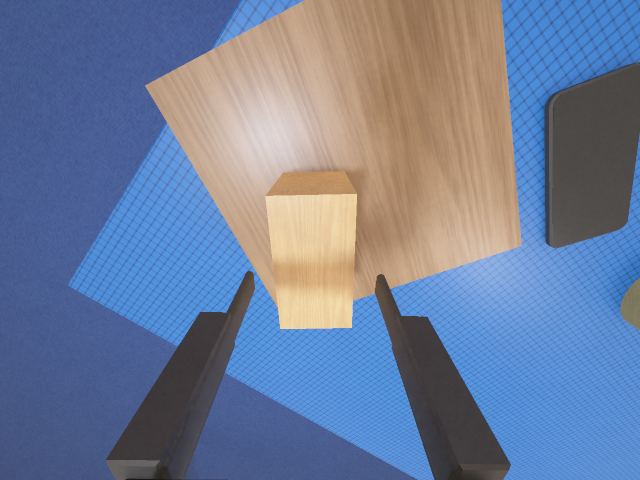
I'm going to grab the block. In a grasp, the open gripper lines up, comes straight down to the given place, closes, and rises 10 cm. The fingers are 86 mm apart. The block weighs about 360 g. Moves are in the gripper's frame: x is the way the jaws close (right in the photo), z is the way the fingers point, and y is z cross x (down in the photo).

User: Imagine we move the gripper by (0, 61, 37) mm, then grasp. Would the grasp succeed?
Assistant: No.
